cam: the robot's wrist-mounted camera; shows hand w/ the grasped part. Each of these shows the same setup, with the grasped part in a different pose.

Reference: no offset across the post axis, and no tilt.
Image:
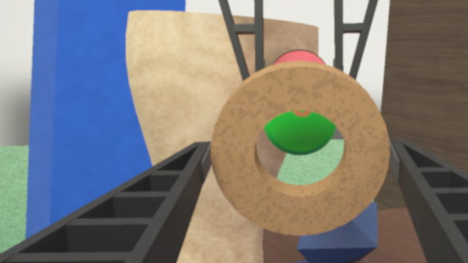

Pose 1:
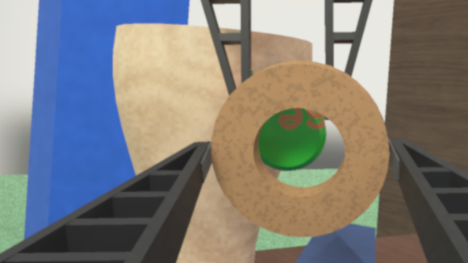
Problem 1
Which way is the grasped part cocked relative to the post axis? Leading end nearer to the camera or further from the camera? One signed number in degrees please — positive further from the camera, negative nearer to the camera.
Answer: 1
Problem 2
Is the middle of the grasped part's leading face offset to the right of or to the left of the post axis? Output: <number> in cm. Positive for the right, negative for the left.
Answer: 0.43
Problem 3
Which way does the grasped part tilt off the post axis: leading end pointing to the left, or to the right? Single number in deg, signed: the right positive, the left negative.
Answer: 6
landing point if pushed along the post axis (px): [301, 136]

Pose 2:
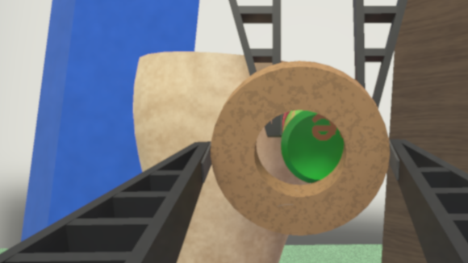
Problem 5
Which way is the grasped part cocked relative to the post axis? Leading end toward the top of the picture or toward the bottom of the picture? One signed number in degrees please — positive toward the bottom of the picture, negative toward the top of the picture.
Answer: -10
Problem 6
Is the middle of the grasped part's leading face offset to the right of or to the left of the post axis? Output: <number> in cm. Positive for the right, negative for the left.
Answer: -0.60
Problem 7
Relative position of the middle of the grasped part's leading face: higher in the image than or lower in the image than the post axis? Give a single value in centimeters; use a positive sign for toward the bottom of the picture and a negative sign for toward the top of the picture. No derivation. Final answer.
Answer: -0.18
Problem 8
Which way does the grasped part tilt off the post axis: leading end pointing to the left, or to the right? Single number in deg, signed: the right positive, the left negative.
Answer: 0
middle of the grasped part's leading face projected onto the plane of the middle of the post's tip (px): [300, 140]

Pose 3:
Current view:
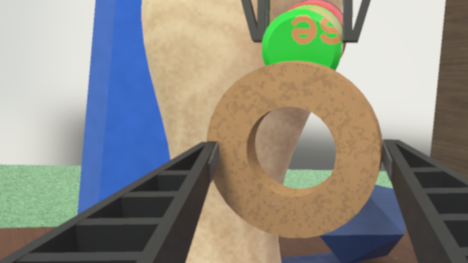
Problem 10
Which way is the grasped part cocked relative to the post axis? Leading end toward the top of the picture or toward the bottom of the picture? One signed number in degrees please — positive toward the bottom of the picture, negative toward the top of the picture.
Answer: 4
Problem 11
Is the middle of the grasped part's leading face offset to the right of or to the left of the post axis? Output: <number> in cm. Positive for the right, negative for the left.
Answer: -0.01
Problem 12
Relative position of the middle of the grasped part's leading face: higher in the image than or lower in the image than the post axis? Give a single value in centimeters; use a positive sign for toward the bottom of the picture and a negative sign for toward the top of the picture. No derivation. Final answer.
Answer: 2.57
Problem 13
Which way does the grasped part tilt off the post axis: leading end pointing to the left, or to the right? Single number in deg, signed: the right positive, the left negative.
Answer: 7
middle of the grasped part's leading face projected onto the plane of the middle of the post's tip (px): [300, 137]

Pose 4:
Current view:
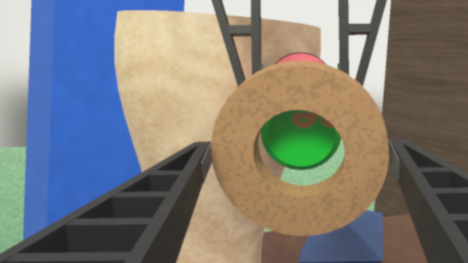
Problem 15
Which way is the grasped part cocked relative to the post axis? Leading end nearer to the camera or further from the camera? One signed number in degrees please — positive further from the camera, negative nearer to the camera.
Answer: 1
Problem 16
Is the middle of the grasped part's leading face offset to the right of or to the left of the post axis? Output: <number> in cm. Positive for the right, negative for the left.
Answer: 0.00
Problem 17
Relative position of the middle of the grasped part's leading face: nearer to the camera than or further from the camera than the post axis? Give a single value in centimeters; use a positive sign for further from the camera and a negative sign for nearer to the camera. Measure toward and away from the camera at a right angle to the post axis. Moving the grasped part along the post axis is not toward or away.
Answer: 0.21
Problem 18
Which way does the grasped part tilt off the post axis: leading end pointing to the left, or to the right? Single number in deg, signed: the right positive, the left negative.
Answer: 6
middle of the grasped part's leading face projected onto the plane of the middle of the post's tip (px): [301, 141]

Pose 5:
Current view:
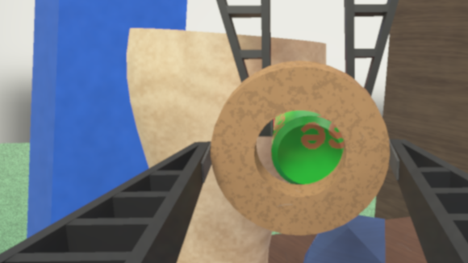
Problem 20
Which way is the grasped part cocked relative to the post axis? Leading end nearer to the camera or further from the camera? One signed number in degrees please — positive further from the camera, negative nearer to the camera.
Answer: 0
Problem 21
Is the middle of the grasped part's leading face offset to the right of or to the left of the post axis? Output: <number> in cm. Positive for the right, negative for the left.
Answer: -0.27
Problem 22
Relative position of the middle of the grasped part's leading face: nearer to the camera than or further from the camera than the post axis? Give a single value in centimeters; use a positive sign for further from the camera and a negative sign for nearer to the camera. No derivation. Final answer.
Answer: -0.70
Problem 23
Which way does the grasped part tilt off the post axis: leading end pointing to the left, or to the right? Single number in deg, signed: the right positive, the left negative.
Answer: 0
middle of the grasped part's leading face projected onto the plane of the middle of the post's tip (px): [300, 133]

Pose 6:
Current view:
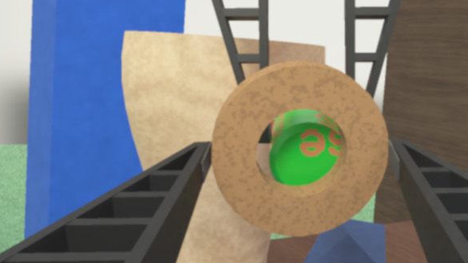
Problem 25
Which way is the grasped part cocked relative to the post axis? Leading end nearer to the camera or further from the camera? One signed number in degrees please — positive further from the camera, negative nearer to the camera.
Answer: 2
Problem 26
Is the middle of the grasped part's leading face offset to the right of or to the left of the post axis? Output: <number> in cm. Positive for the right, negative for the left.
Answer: -0.30
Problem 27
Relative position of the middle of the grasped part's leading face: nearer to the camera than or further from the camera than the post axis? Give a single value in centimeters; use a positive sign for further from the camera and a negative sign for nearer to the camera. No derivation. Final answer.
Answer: -0.69
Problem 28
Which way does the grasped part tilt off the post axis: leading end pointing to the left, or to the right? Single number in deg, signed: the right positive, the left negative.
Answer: -8
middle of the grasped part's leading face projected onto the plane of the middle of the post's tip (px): [297, 140]
